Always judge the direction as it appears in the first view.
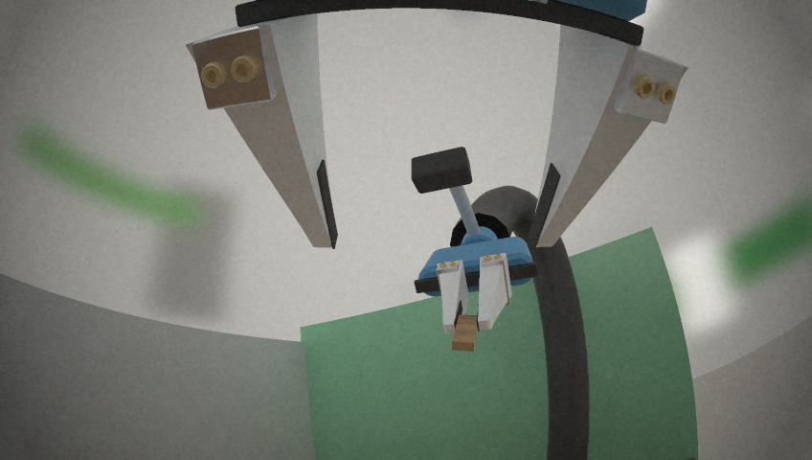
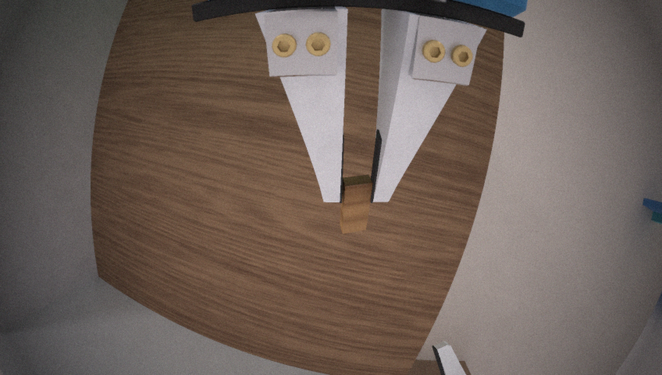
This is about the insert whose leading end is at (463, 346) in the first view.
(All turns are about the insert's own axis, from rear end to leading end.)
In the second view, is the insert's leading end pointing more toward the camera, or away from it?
Away
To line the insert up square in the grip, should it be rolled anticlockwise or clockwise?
Anticlockwise
